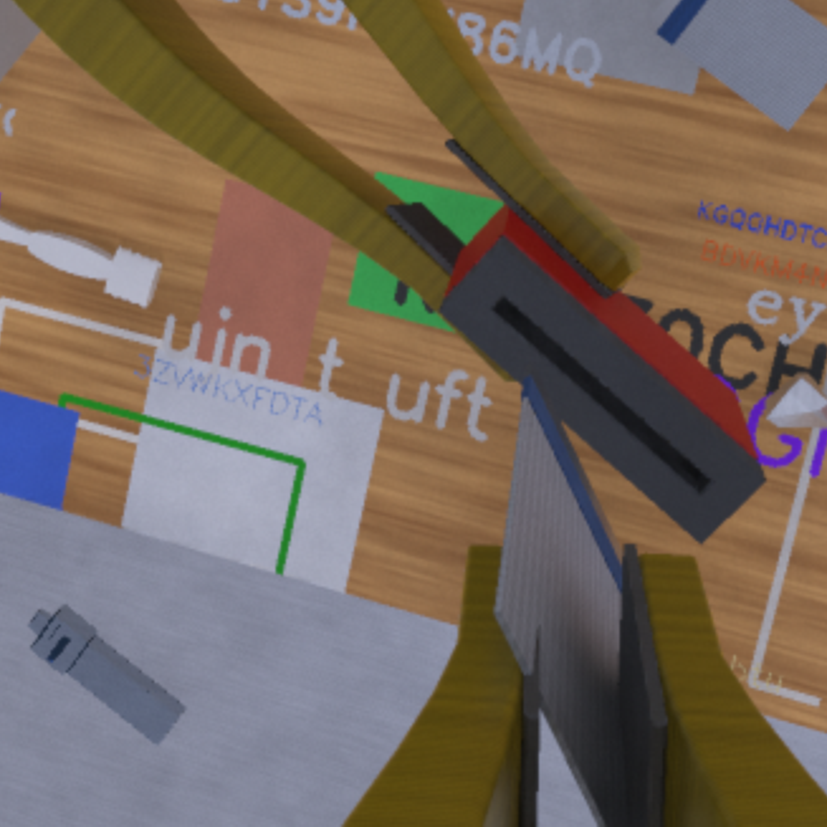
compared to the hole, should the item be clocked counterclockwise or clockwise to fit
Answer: counterclockwise
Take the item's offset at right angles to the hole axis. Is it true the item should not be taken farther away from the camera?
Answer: Yes
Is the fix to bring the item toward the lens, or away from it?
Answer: Toward the lens, 6.2 mm.
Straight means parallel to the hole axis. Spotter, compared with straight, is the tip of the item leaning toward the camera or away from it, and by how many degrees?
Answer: Toward the camera, 1.5°
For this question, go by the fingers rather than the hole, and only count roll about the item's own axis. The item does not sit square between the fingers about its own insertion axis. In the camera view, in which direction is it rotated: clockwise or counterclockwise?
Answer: Counterclockwise
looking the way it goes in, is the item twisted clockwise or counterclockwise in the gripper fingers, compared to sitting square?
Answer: counterclockwise
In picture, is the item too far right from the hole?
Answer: No
